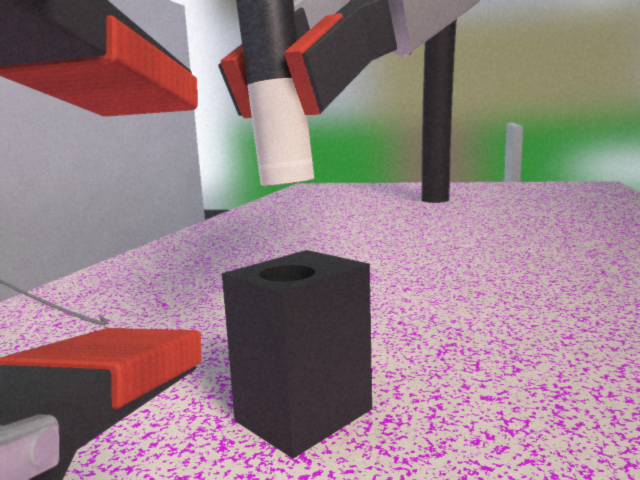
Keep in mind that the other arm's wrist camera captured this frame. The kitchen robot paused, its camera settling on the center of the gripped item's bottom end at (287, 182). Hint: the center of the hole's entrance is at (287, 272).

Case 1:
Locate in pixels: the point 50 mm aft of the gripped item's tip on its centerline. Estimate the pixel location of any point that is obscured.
(270, 48)

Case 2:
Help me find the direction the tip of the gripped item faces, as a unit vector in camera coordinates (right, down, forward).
[0.12, 0.98, 0.18]

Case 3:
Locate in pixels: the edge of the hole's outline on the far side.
(287, 265)

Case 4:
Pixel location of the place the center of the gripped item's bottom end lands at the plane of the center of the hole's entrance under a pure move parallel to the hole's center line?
(292, 272)

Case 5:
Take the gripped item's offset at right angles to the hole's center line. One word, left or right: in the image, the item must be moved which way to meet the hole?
left

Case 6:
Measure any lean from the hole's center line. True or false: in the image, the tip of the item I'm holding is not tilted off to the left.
True

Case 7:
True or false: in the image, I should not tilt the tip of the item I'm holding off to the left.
False

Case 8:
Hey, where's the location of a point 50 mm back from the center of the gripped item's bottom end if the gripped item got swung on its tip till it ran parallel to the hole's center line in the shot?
(280, 46)

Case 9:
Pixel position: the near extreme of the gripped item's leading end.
(287, 183)

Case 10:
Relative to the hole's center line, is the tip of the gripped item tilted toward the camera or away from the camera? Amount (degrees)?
Toward, 3.2°
